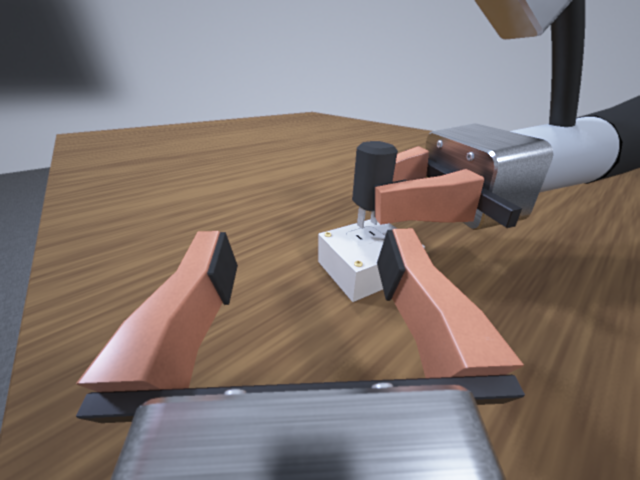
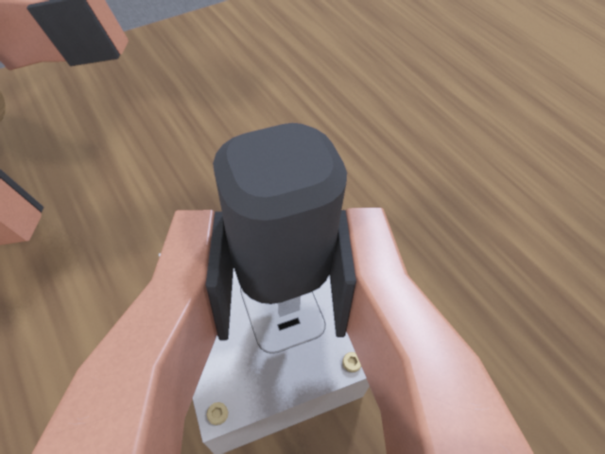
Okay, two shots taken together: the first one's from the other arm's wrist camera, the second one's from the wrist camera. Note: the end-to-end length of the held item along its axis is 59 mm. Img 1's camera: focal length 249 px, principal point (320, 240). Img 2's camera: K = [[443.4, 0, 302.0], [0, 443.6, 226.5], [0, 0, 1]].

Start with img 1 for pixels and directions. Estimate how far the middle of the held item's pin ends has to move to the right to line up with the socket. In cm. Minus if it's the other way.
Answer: 0.0

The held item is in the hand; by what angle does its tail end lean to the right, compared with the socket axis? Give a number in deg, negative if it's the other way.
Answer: 0.0

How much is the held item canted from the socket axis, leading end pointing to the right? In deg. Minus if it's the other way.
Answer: 0.0

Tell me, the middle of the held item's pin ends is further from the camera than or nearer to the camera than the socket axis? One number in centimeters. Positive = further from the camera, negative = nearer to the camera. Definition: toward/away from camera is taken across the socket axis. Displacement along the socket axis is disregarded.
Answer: 0.0

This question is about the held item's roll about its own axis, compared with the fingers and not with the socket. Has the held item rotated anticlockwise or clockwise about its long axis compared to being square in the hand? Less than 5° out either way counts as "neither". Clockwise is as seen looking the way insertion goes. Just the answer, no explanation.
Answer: Anticlockwise

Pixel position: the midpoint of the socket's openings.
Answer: (365, 235)

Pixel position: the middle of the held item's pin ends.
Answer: (366, 225)

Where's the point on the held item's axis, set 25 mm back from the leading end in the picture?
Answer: (370, 194)

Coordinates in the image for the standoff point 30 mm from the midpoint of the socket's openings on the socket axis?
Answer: (370, 200)

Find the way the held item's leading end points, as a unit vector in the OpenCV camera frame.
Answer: [-0.01, 0.83, 0.55]

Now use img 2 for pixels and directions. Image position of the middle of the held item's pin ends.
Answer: (281, 293)

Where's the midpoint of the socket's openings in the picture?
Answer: (282, 306)

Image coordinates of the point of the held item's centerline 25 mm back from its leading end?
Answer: (281, 250)

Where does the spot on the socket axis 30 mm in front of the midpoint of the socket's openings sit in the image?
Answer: (281, 259)

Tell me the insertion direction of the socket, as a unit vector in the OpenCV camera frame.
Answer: [-0.03, 0.56, 0.83]

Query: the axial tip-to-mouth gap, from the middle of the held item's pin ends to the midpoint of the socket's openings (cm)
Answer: 0.9

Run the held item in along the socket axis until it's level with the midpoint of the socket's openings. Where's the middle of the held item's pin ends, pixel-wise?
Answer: (281, 305)

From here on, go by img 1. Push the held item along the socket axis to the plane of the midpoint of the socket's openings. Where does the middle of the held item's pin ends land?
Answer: (365, 235)
